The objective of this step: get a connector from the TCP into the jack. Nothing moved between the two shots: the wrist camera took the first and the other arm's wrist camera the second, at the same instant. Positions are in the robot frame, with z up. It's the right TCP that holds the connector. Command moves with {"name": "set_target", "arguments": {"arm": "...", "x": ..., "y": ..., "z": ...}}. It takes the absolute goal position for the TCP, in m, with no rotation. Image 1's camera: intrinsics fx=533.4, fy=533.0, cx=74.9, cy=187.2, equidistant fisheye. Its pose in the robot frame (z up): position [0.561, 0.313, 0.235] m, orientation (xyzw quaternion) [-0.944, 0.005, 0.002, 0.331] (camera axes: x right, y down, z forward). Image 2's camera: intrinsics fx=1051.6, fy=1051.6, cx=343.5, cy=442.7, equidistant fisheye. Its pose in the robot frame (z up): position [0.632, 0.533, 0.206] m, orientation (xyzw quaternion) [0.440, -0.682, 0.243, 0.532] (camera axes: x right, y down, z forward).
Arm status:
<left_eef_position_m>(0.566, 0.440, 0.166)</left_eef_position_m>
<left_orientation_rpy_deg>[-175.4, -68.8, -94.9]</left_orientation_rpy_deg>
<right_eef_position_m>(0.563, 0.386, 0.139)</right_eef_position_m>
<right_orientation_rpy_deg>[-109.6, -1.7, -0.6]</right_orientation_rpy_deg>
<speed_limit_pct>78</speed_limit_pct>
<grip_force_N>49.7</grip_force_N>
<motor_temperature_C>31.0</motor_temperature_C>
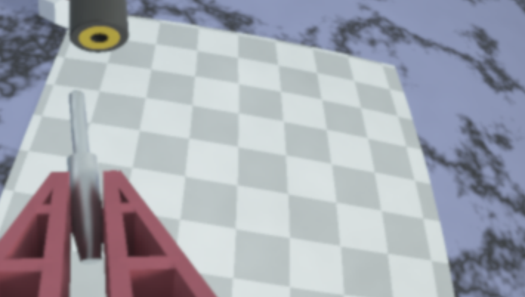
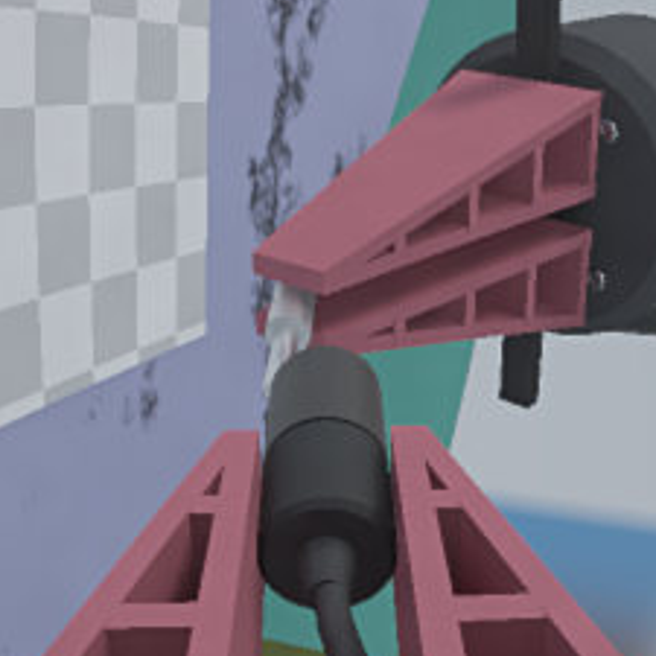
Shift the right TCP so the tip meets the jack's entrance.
{"name": "set_target", "arguments": {"arm": "right", "x": 0.569, "y": 0.394, "z": 0.150}}
